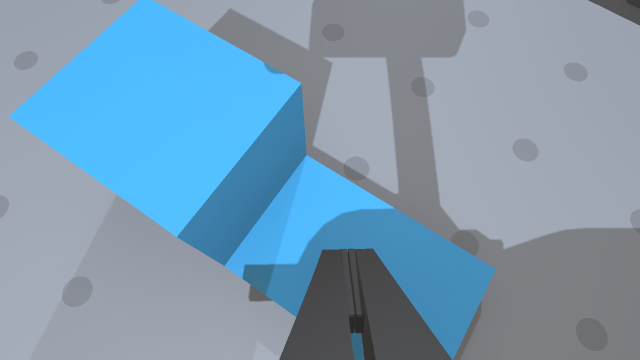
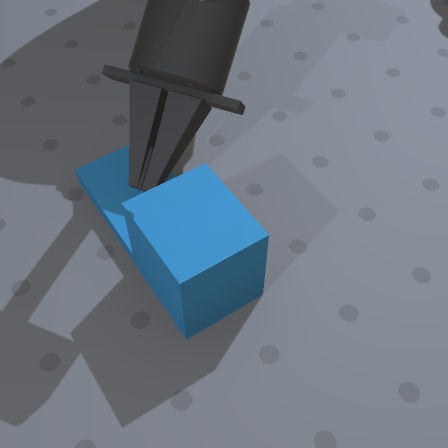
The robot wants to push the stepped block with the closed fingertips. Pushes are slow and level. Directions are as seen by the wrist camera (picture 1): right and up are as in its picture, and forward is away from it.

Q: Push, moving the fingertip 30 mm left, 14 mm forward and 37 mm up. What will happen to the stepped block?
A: It slides, and turns counterclockwise by about 10° (seen from above).

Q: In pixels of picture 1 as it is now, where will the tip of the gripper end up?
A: (264, 150)

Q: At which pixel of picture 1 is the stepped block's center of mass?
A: (228, 174)
